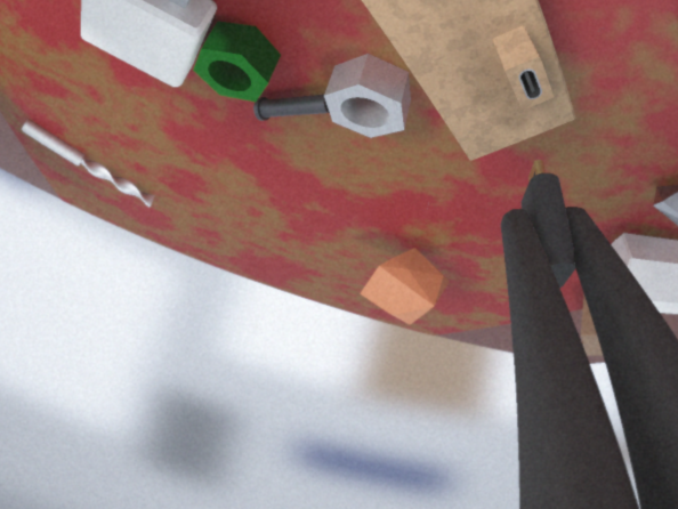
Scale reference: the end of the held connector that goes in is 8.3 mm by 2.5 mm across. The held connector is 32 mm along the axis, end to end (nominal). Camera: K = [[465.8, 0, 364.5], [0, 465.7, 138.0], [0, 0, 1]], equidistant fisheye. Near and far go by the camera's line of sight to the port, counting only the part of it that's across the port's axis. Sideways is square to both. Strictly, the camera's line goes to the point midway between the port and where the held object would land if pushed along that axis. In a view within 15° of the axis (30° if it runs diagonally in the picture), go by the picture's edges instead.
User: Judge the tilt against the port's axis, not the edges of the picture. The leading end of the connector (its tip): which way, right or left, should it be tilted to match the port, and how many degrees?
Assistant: Left, 6°
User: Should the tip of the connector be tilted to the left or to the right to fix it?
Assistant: The tip should be tilted to the left.
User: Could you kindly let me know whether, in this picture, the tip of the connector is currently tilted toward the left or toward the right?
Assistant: The tip is tilted toward the right.
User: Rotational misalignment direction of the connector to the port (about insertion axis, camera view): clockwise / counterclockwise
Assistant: clockwise
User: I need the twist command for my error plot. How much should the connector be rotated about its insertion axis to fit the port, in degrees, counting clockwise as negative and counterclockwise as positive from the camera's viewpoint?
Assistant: 30°
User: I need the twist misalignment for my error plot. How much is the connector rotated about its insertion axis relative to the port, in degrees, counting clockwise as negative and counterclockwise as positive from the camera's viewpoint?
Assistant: -30°
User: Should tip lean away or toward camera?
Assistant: toward
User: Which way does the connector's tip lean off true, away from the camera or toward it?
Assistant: Away
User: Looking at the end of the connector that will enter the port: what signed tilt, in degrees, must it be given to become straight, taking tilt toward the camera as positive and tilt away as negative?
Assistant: 6°
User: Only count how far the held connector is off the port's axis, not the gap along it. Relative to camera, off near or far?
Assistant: Far
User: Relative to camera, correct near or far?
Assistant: Near
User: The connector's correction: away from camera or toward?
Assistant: Toward the camera.
